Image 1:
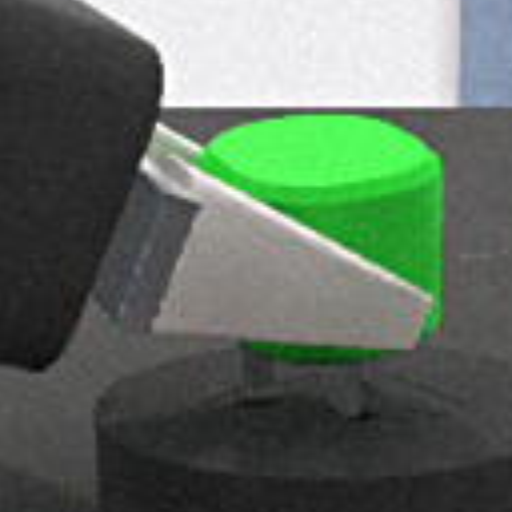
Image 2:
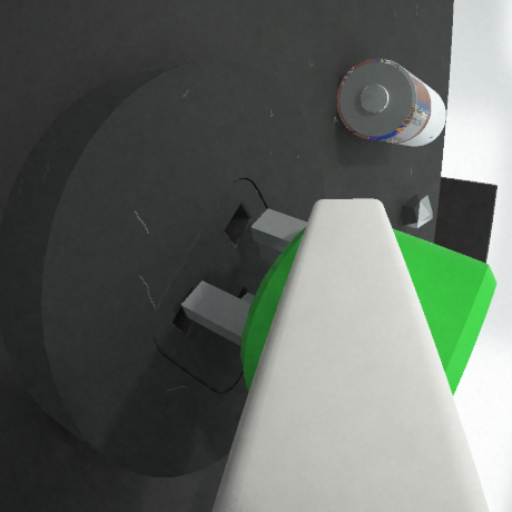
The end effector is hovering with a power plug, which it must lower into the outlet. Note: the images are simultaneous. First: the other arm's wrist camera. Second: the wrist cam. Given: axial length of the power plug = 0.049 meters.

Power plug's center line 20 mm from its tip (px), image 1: (323, 297)
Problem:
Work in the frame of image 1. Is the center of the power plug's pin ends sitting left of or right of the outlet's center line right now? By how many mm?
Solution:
1.2 mm left
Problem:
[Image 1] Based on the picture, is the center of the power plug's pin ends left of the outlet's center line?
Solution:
Yes
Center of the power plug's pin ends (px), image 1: (326, 392)
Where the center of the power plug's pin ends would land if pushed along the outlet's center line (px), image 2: (230, 286)
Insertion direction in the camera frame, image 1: [0.01, 0.95, 0.30]
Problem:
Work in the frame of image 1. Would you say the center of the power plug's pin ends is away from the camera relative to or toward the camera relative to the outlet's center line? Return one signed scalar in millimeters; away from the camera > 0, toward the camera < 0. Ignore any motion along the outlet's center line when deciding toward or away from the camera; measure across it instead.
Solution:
1.5
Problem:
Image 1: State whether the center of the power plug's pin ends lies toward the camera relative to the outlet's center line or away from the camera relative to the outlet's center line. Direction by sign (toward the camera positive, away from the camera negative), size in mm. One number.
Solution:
-1.5
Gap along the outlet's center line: 2.0 mm
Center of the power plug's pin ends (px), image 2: (237, 288)
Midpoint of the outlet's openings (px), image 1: (333, 403)
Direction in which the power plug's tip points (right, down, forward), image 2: [-0.88, -0.36, 0.30]
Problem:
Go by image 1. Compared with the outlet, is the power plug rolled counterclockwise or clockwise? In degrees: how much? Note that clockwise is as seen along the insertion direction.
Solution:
10° clockwise
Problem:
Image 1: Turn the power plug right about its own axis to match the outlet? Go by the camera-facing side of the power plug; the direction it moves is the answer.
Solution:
Yes
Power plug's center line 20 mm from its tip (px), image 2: (317, 324)
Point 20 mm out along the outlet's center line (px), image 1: (332, 302)
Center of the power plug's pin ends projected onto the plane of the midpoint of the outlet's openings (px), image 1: (326, 401)
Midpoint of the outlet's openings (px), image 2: (233, 290)
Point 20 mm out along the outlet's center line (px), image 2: (313, 310)
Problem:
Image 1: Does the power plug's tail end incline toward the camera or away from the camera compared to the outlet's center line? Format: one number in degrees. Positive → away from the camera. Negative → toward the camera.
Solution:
-10
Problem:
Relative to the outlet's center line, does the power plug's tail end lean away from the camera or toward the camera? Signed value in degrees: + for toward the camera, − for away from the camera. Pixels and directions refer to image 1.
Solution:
10
